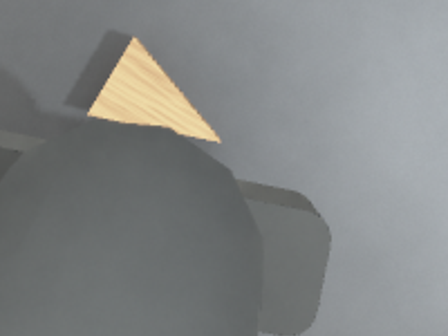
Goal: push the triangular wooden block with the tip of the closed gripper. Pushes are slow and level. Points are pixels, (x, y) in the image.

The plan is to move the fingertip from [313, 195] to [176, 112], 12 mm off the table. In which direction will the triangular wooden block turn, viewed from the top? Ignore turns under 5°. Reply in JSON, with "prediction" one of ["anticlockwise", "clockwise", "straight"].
{"prediction": "straight"}
